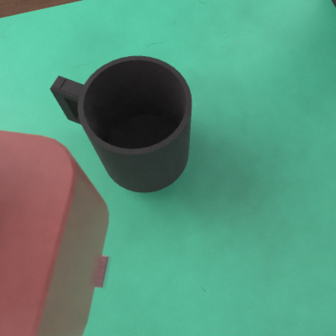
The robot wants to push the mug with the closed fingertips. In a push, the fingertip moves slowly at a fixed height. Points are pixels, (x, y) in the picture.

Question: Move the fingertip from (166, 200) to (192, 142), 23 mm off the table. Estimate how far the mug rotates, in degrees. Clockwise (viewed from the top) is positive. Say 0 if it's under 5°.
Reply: -40

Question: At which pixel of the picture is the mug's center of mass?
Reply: (134, 130)

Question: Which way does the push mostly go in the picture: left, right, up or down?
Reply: up
